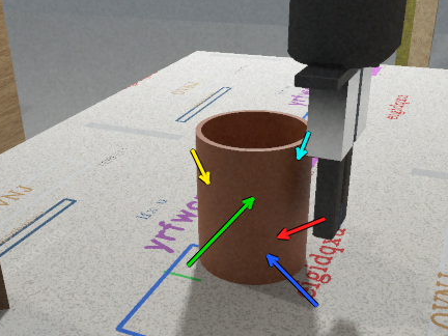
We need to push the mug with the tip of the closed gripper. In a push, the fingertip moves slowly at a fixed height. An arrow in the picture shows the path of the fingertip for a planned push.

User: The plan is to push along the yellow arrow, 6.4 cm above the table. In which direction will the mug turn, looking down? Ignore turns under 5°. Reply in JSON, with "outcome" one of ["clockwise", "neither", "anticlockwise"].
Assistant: {"outcome": "anticlockwise"}
